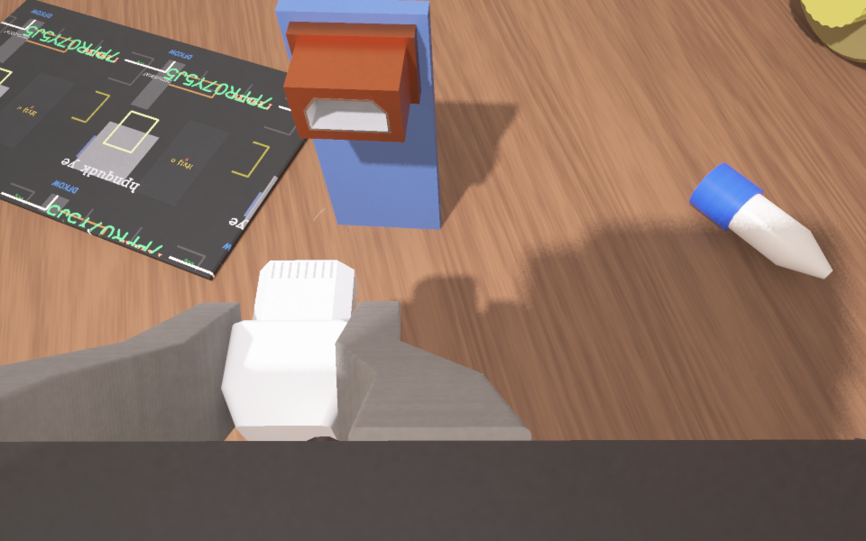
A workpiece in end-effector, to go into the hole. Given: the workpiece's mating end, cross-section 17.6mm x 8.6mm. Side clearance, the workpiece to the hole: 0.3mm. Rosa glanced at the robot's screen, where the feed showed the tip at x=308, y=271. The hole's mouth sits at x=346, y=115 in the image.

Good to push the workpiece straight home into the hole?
No. Swing the workpiece's back end 4.5° left, pivoting on its tip. Move the workpiece 1.0 mm right and 4.7 mm away from the camera. Then push it straight in.
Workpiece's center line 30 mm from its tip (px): x=289, y=428
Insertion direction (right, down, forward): [0.09, -0.86, 0.50]
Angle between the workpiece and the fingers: 49.2°
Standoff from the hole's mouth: 43.9 mm
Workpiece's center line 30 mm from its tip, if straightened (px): x=274, y=428
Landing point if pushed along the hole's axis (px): x=345, y=100
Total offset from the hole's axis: 4.8 mm
